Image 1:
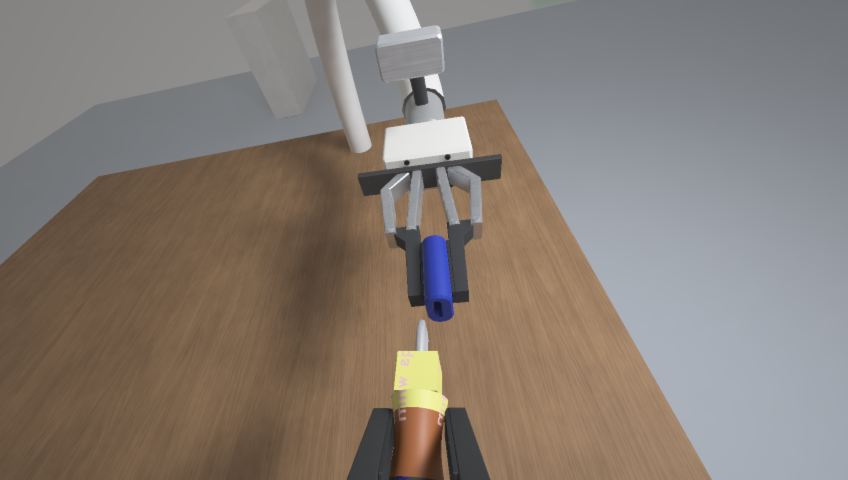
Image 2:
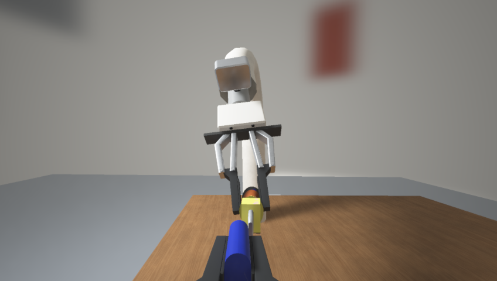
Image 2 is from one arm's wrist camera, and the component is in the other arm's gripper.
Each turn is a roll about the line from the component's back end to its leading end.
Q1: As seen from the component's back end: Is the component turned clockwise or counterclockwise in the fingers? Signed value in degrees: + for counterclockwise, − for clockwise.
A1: +6.1
